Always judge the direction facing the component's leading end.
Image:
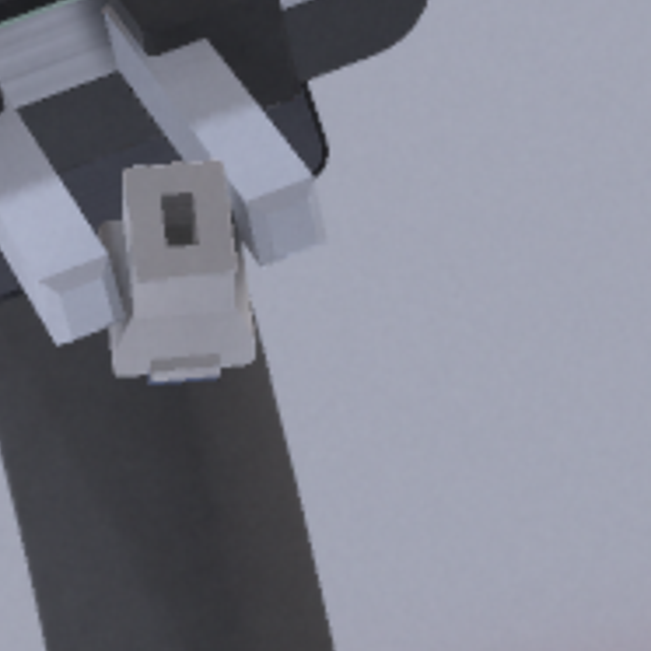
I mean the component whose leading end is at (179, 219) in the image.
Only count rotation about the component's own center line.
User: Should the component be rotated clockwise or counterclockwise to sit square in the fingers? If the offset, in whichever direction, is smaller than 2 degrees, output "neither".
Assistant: counterclockwise
